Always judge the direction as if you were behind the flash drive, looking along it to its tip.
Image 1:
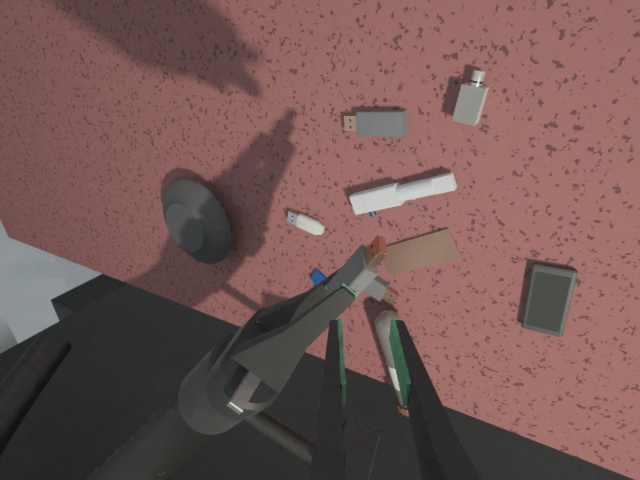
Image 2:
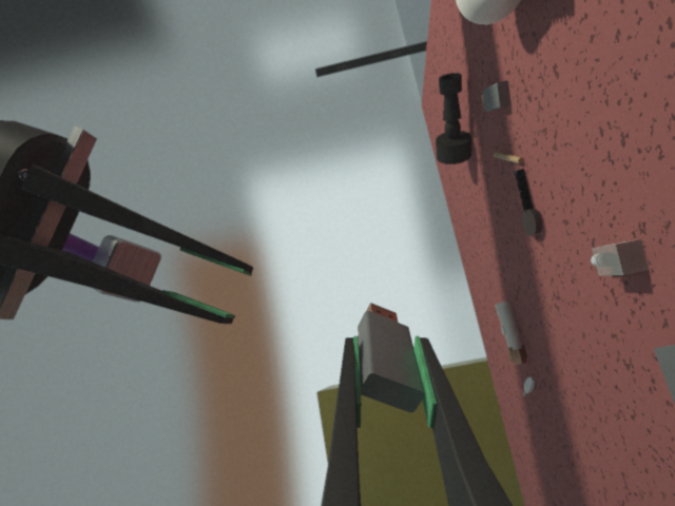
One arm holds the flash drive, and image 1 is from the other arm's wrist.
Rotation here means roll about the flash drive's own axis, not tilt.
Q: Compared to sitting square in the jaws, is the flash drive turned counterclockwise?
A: no

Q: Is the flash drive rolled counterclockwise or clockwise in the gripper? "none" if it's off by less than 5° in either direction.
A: clockwise
